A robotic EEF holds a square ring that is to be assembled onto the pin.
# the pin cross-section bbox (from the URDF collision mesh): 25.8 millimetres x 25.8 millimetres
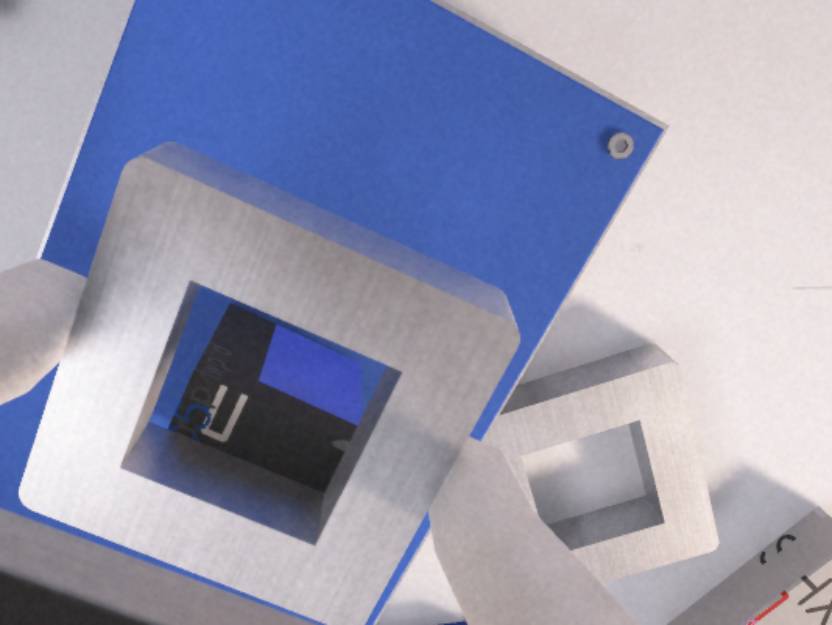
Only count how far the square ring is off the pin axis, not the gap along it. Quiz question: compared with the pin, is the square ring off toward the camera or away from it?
Toward it

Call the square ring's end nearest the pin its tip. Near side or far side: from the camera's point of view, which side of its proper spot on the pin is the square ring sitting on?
Near side

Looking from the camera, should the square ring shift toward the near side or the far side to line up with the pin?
Far side

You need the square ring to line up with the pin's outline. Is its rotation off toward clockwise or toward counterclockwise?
It's off toward counterclockwise.

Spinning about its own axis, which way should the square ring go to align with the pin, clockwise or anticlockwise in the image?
It should go clockwise.

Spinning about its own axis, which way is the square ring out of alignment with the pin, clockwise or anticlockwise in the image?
It's out anticlockwise.

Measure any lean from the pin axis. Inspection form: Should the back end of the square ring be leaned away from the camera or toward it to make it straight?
The back end should be leaned 3° toward the camera.

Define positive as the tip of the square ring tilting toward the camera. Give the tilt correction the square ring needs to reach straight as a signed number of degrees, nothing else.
-3

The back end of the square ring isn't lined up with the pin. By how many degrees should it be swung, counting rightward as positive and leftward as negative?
+2°

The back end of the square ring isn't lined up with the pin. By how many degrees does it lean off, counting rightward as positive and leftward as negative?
-2°
